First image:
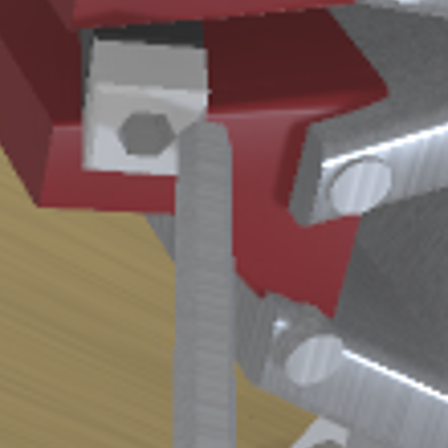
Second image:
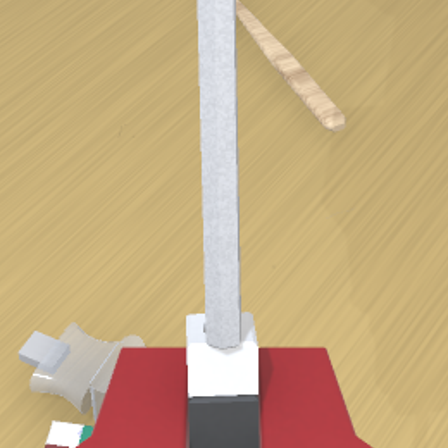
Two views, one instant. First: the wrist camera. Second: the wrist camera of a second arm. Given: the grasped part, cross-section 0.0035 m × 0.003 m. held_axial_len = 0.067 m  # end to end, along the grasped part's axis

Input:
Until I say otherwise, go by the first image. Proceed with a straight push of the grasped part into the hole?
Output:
No. Swing the grasped part's rear end 3° right, pivoting on its tip. Turn it 9° counterclockwise, as seen from its rear end. Shift the grasped part 3.5 mm left and 0.5 mm to the near side. Then guide it straight in.
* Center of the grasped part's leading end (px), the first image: (204, 139)
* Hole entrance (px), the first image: (145, 134)
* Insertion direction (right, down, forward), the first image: [-0.04, -0.61, 0.79]
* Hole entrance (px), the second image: (220, 327)
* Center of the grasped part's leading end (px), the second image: (224, 342)
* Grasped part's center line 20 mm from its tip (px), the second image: (219, 126)
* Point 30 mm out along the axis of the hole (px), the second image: (214, 8)
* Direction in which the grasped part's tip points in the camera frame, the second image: [0.02, 0.97, 0.25]
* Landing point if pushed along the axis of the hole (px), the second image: (224, 344)
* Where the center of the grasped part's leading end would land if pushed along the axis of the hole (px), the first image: (203, 137)

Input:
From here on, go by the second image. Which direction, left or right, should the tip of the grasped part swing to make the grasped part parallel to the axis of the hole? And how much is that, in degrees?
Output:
0°
